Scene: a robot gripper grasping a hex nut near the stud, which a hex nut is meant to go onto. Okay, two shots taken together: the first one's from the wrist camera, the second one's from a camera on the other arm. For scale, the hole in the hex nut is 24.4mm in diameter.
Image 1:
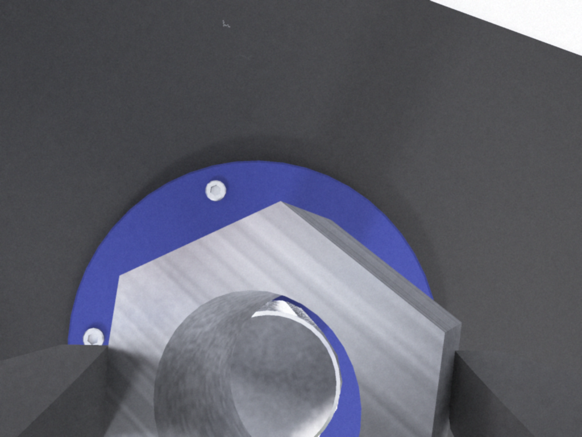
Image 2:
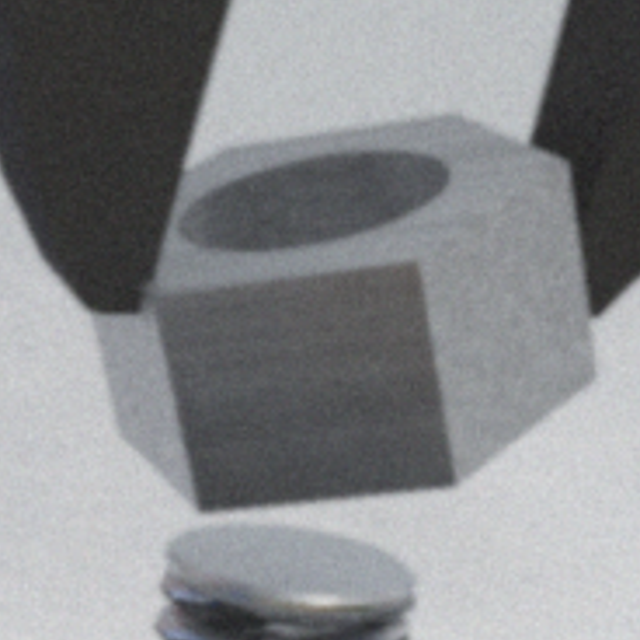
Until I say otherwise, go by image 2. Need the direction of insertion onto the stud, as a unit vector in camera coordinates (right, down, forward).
[-0.10, 0.95, 0.28]
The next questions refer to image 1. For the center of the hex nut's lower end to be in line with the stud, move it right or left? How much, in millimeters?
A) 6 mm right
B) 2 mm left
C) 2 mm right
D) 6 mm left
D
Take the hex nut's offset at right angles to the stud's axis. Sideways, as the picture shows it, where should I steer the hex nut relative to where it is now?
Further left
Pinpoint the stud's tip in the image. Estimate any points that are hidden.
(268, 383)
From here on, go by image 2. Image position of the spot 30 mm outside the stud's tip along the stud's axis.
(336, 230)
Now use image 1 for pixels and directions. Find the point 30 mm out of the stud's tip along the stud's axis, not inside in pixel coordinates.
(261, 425)
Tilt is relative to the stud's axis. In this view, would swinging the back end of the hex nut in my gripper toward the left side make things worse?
Yes
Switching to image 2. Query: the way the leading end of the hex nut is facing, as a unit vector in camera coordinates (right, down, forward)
[0.23, 0.88, 0.41]
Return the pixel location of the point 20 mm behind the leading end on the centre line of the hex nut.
(313, 203)
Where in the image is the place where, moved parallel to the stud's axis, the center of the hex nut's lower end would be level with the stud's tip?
(332, 546)
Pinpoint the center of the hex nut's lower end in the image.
(351, 409)
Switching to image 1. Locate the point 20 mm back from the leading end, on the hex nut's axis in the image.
(252, 403)
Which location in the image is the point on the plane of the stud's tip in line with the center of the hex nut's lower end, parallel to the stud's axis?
(306, 366)
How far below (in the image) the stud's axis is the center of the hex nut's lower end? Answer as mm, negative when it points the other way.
-3
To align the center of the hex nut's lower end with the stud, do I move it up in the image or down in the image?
down
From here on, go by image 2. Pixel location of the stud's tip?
(291, 558)
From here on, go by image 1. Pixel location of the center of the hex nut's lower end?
(309, 378)
